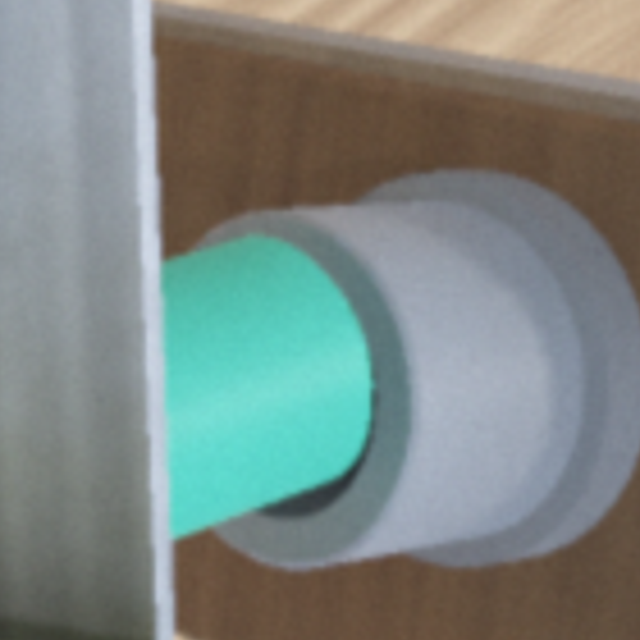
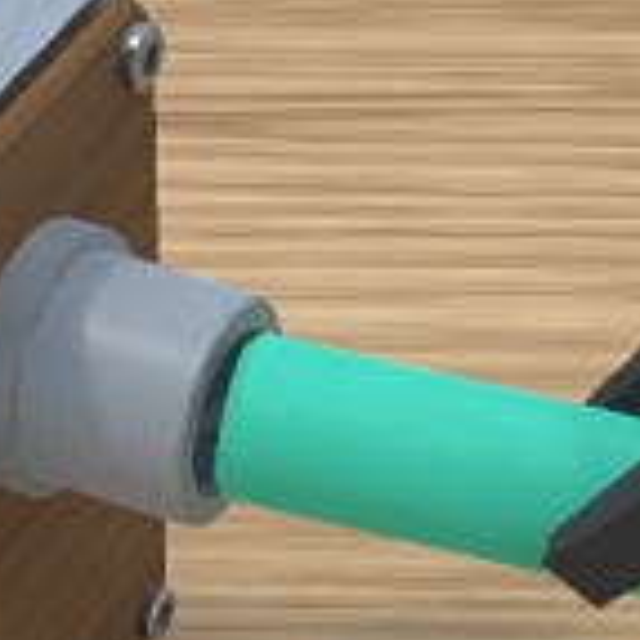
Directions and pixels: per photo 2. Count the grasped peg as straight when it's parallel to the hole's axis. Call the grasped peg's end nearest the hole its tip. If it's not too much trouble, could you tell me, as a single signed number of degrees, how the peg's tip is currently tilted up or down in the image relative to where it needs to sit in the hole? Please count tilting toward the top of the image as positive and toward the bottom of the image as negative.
-4°
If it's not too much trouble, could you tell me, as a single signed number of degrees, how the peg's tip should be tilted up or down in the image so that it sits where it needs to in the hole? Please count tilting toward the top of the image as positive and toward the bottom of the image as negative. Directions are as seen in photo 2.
+4°
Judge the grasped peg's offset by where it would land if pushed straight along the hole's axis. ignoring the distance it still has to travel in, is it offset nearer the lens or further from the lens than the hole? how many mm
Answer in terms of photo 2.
nearer the lens, 4.3 mm
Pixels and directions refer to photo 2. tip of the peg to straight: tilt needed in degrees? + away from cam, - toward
+12°
